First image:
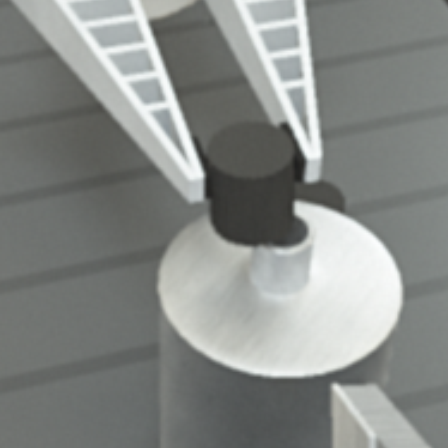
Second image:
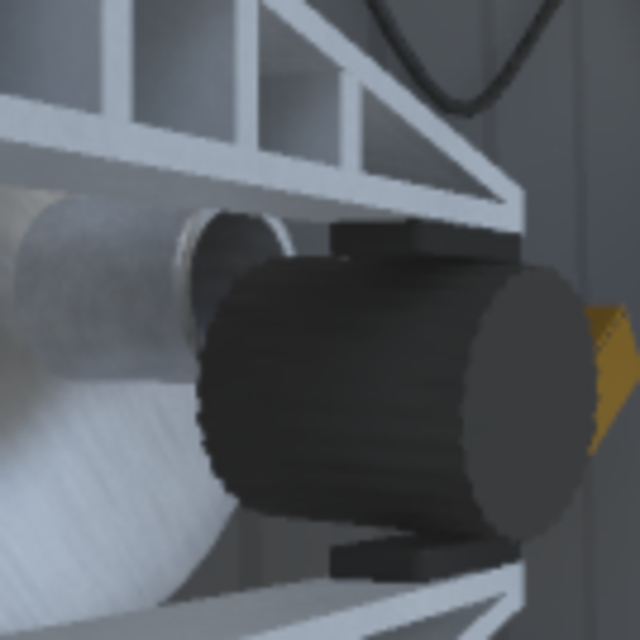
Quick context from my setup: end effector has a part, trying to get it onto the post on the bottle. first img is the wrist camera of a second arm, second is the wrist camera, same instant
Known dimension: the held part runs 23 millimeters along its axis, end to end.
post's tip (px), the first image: [283, 229]
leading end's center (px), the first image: [252, 217]
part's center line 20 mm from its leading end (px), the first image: [250, 159]
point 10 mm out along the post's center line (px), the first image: [285, 201]
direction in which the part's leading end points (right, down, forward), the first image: [0.09, 0.73, 0.68]
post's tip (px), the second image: [242, 286]
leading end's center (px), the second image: [283, 385]
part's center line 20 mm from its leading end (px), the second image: [496, 401]
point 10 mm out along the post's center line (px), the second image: [343, 284]
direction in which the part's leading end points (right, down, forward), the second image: [-0.93, -0.06, 0.37]
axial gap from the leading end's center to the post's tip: 5.1 mm
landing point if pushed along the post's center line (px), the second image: [232, 385]
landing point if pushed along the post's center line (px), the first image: [251, 231]
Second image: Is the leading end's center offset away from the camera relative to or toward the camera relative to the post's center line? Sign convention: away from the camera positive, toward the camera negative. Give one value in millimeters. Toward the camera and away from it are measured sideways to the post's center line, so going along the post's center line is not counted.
-1.5
